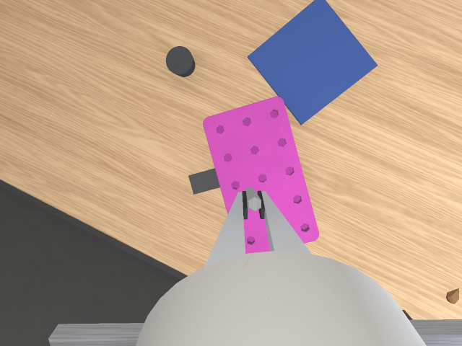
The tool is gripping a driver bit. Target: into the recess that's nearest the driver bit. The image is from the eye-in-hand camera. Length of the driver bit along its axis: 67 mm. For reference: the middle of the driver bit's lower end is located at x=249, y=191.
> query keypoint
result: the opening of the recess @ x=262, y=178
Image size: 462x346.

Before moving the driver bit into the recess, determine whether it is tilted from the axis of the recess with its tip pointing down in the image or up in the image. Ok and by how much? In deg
2° down
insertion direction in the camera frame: [0.12, -0.06, 0.99]
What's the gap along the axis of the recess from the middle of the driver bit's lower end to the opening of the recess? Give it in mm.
Hard to tell when looking along the axis: roughly 73 to 105 mm. A look from the side would help.
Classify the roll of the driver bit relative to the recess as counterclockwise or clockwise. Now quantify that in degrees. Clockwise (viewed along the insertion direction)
Can't tell exactly from this view: probably between 35° clockwise and 5° clockwise. A closer look or another angle would help.
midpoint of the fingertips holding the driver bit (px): x=251, y=195
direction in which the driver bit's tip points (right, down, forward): [0.02, -0.03, 1.00]
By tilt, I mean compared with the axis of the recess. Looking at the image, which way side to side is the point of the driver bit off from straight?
Left
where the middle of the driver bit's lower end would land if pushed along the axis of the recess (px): x=254, y=181
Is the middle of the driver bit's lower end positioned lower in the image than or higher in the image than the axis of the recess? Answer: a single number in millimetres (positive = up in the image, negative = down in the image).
-3.9
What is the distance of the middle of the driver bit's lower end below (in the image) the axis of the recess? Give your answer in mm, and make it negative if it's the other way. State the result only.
3.9
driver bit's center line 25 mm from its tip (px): x=251, y=195
